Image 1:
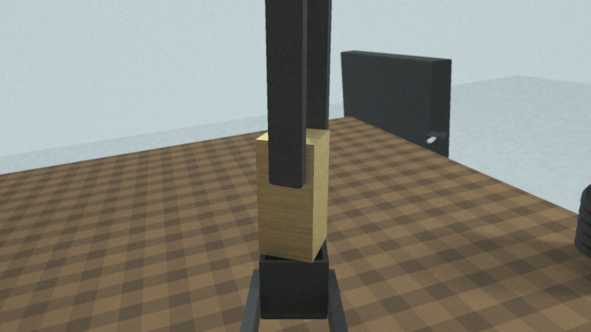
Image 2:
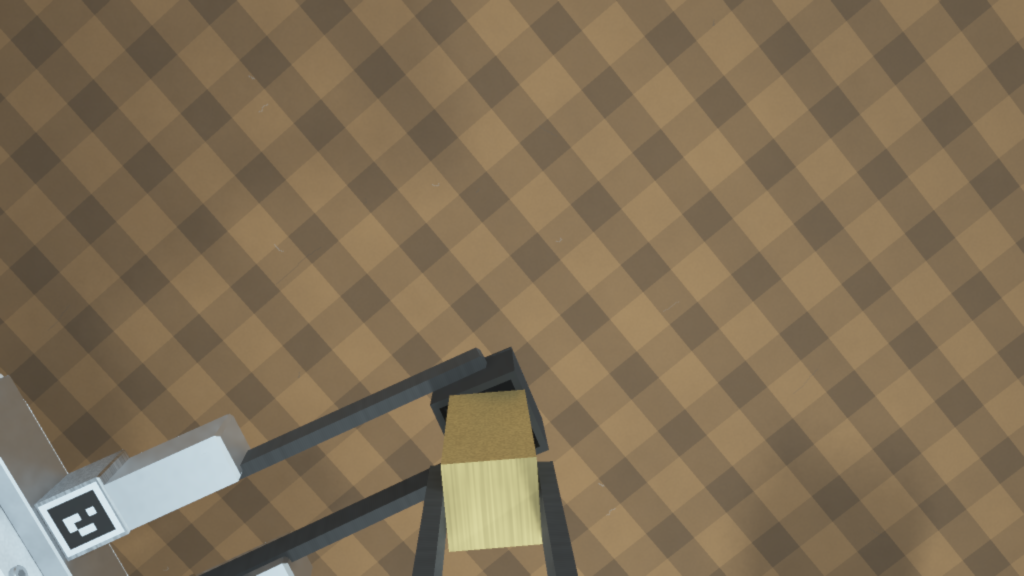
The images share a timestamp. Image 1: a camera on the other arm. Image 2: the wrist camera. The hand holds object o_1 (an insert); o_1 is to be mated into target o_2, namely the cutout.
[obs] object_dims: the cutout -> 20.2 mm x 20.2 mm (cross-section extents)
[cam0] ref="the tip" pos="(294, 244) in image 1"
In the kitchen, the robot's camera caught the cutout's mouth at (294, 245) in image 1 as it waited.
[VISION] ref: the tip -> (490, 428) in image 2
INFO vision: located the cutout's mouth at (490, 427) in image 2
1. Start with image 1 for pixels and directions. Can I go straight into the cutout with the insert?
Not yet. Turn the insert 18° counterclockwise, as seen from its back end. Then push it straight in.
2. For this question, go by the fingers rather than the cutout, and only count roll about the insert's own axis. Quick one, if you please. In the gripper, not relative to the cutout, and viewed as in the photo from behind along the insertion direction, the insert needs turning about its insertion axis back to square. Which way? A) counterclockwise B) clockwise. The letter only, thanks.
B
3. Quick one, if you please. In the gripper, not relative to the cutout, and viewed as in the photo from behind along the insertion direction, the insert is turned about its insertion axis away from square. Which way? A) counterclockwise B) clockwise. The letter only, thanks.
A
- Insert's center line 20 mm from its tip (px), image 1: (294, 194)
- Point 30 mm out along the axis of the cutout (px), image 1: (294, 168)
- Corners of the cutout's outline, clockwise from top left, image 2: (439, 408), (510, 379), (540, 446), (469, 474)
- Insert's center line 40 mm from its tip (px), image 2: (492, 501)
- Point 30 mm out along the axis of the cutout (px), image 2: (491, 479)
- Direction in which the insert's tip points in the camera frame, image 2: [-0.04, -0.20, 0.98]
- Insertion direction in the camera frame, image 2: [-0.04, -0.20, 0.98]
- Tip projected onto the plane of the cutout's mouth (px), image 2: (490, 427)
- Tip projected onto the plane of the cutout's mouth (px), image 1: (294, 245)
